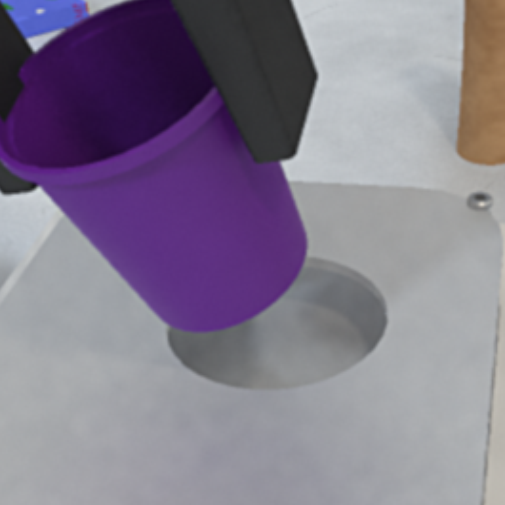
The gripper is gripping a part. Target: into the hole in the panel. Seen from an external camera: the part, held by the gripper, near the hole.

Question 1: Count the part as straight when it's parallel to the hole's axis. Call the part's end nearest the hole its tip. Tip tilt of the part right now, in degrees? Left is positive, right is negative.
-18°

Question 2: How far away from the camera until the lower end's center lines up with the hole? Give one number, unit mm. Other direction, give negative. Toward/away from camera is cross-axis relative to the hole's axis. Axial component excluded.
7.4

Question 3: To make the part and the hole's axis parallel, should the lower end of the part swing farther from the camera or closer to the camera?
closer

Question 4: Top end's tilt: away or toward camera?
toward

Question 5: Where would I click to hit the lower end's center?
(226, 264)

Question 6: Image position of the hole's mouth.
(277, 317)

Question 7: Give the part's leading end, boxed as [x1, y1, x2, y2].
[148, 201, 307, 332]

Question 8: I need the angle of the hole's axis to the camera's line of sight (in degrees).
53 degrees

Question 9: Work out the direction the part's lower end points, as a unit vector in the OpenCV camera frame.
[0.30, 0.65, 0.70]

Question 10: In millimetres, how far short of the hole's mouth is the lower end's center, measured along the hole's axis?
17.4 mm

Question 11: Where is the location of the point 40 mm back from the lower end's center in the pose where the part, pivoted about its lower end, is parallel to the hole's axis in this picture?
(199, 35)

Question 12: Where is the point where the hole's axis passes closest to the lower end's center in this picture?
(270, 235)

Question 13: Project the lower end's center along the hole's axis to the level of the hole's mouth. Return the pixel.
(236, 347)
